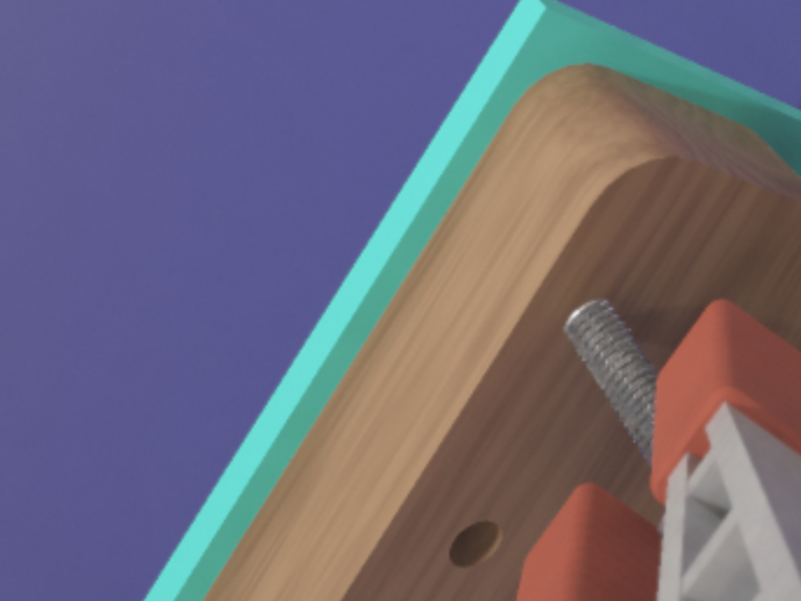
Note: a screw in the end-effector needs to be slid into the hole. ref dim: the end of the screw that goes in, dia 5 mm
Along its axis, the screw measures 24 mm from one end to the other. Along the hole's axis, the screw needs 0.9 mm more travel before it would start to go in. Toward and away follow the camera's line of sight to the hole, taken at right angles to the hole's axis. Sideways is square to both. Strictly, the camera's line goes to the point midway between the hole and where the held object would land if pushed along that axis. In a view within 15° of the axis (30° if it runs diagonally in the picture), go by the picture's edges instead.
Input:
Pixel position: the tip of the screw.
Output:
[586, 315]

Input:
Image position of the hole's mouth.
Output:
[475, 544]

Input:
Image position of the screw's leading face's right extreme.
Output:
[609, 300]

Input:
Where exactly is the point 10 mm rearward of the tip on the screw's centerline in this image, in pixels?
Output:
[645, 405]

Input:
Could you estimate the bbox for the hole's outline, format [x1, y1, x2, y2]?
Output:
[449, 521, 501, 567]

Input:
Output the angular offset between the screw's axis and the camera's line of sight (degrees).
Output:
66.2°

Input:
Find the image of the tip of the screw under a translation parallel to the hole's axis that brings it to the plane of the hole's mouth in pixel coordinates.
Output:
[582, 309]

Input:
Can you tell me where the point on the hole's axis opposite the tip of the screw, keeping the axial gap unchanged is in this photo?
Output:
[479, 551]

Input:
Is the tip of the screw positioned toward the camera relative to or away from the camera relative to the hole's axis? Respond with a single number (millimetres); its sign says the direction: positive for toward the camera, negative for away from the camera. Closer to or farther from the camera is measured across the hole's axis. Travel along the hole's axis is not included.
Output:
+17

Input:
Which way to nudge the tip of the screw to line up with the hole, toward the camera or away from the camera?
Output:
away

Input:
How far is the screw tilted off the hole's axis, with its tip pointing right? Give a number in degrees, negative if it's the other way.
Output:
0.0

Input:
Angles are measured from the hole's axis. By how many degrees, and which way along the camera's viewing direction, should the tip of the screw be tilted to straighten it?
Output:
20.2° away from the camera

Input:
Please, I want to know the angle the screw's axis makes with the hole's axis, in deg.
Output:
20.2°
